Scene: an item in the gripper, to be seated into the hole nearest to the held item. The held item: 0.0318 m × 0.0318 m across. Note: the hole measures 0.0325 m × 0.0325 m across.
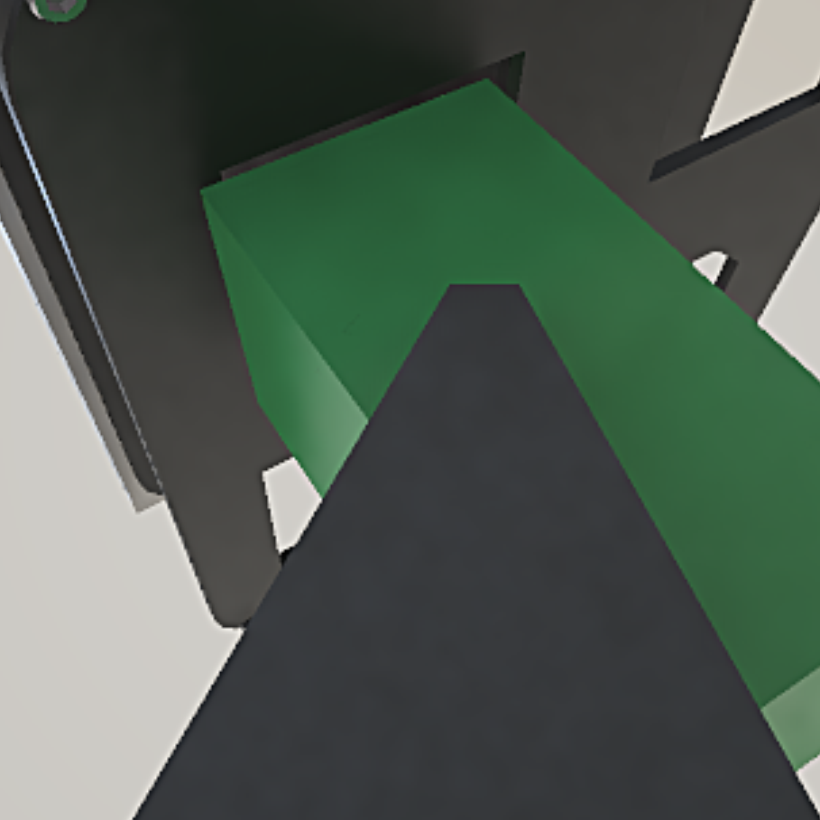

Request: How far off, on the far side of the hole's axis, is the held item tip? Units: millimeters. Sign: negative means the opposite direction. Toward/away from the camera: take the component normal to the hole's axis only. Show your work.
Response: Leading end at [365, 250], hole at [380, 220]
Gap along the axis ≈ 3.1 mm
Pushed straight in, it lands at [351, 230]
Its miss has a component of 9.1 px to the near side
Scale that way ≈ 5.01 px/mm
Offset = 9.1 / 5.01 = 1.8 mm
So: -1.8

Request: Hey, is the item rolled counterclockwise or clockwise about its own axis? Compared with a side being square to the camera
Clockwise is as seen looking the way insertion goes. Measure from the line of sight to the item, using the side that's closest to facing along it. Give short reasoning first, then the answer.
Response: Across its leading end, its midline runs from [232, 308] to [487, 197]
Square to the camera, that would run from [254, 343] to [477, 157]
So it's rolled about 24° clockwise
So: clockwise

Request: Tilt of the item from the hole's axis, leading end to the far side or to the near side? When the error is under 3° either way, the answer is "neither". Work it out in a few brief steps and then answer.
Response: If it were straight, the item would be seen about 58° from end-on
It's seen about 48° from end-on
Its tail end leans 58 - 48 = 10° to the near side, so its leading end points to the far side
So: far side
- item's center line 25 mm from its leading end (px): [491, 400]
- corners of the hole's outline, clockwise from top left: [231, 174], [516, 60], [487, 253], [262, 358]
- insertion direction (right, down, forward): [-0.55, -0.75, 0.37]
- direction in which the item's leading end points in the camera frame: [-0.55, -0.65, 0.52]
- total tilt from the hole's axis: 10°
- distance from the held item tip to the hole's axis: 3.7 mm
